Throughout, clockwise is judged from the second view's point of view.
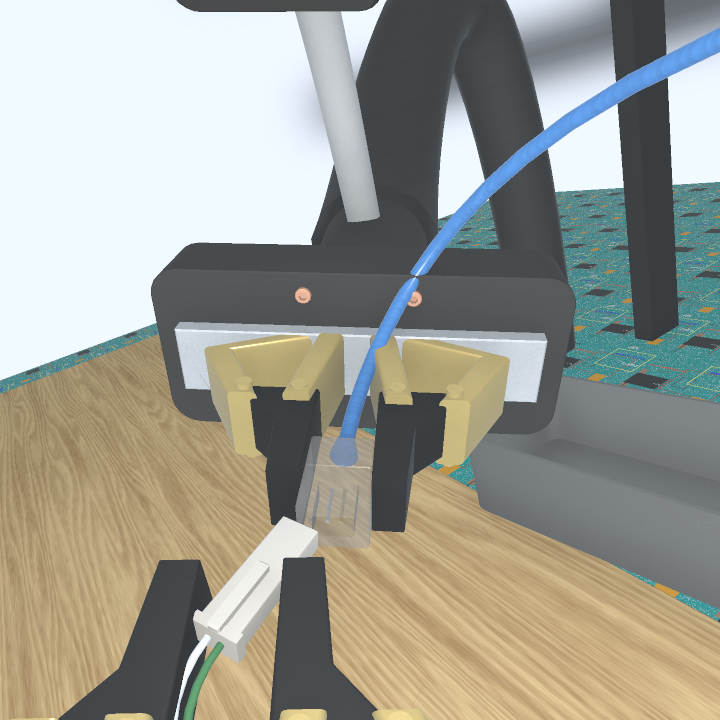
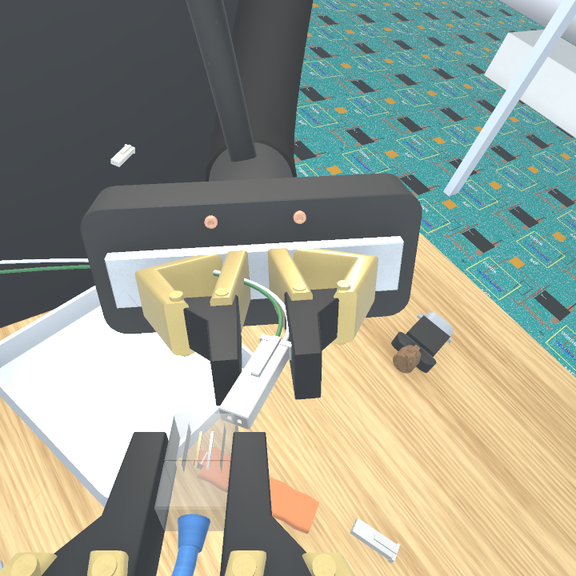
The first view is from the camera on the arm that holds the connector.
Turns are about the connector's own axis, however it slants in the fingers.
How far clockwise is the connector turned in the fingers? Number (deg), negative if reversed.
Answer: -2

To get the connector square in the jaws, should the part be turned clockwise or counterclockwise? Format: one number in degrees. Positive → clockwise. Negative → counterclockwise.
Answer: 2
